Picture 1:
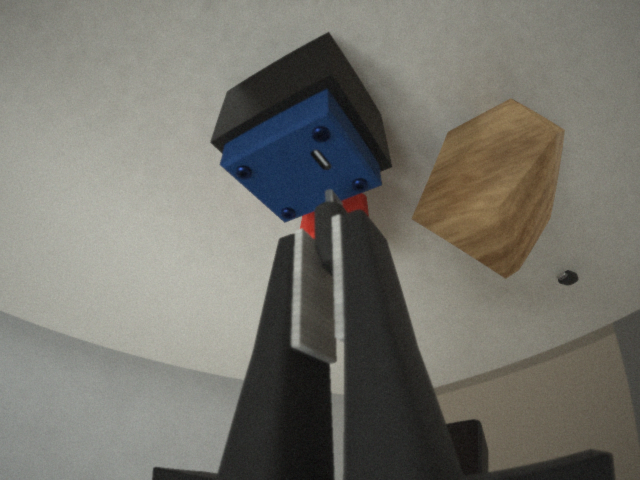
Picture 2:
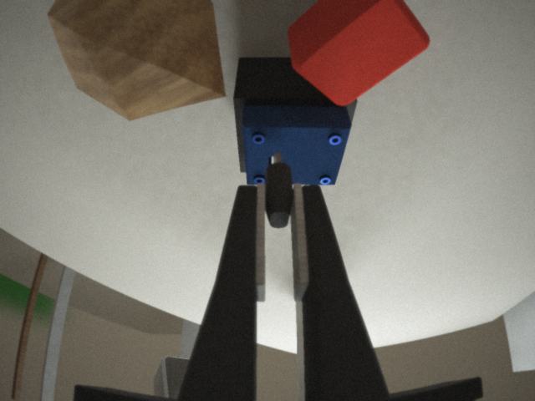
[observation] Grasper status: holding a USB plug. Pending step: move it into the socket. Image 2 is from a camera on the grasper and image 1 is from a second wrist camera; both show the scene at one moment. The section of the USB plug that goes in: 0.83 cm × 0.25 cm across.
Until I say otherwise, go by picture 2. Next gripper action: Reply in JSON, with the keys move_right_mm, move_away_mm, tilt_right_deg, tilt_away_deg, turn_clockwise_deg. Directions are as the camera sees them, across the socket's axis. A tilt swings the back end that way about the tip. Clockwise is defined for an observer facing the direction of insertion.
{"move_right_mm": -1.8, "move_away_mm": 9.4, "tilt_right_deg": 0, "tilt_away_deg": 0, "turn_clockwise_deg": -2}

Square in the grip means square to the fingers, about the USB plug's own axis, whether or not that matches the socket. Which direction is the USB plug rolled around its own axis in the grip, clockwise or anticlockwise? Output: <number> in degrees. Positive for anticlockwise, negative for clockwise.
-2

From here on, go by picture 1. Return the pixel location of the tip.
(334, 197)

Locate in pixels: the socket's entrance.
(321, 160)

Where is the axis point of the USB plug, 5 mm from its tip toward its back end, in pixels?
(334, 210)

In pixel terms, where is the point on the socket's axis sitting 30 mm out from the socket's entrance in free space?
(322, 246)

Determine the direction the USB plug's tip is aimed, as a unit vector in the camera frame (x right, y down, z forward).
[0.00, -0.83, 0.56]

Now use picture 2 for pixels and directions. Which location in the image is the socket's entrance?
(272, 164)

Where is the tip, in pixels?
(277, 160)

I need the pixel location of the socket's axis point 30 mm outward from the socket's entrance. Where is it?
(273, 232)

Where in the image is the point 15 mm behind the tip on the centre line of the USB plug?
(278, 195)

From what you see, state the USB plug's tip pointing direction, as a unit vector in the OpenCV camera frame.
[0.00, -0.83, 0.56]

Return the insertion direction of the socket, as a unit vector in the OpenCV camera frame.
[0.00, -0.83, 0.56]

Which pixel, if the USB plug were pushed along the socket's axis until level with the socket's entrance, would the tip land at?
(276, 146)

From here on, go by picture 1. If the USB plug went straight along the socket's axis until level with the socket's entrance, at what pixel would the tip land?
(333, 181)
